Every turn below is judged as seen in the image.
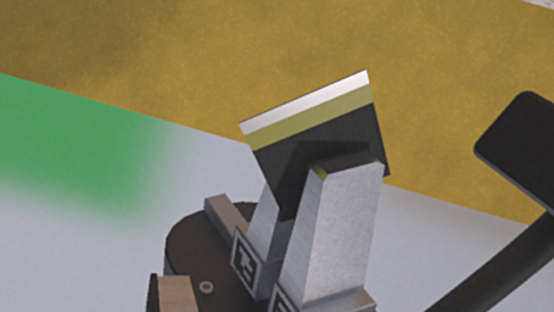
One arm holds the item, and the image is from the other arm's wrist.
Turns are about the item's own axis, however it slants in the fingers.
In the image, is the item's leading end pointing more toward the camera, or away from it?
Toward
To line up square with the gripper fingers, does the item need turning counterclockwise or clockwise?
Counterclockwise
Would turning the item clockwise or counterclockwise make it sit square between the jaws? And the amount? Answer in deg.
Counterclockwise, 15°
